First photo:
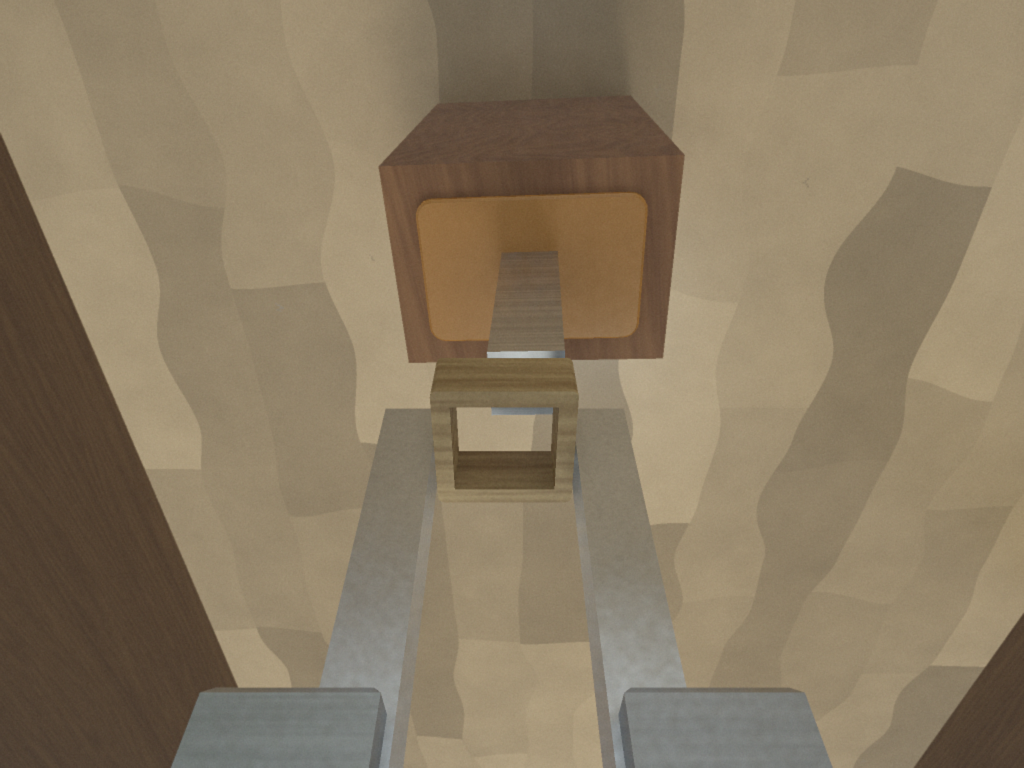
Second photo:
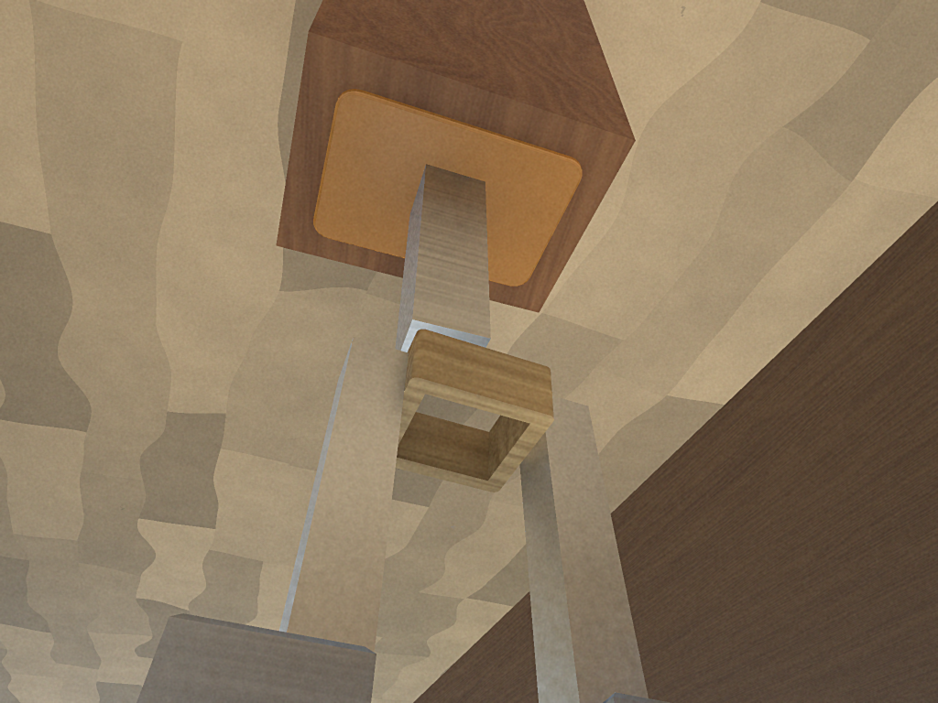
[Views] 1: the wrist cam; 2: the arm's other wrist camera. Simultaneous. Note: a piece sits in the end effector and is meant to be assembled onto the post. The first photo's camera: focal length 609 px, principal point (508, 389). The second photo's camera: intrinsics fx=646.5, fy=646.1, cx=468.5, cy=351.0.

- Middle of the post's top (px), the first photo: (526, 384)
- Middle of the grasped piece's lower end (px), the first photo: (504, 413)
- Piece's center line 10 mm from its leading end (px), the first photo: (504, 446)
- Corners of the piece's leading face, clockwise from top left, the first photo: (435, 357), (573, 357), (566, 463), (443, 463)
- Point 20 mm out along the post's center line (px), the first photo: (524, 447)
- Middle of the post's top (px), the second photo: (440, 356)
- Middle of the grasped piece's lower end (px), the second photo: (462, 391)
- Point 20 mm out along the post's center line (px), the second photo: (436, 443)
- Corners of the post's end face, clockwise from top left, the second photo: (412, 319), (490, 338), (465, 388), (392, 372)
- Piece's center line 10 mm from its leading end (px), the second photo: (459, 435)
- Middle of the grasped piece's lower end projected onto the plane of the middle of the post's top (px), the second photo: (462, 357)
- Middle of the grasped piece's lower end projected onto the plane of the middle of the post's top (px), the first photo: (506, 388)

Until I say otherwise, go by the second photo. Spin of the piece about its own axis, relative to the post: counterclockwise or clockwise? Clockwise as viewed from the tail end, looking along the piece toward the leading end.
Clockwise

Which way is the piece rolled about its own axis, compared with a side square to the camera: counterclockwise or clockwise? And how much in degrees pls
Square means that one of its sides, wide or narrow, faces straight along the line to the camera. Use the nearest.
18 deg clockwise

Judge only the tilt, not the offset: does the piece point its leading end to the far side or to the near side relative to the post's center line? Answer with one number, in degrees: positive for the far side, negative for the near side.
1

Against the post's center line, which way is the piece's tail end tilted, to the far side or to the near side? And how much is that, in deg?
1 deg to the near side

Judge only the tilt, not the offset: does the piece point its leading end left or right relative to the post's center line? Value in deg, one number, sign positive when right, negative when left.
2

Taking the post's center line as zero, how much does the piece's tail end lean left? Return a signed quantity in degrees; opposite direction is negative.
2

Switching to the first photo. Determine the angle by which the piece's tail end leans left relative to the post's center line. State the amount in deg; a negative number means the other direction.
-2

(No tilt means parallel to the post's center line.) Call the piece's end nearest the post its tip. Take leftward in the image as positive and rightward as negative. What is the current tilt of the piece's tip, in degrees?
2°
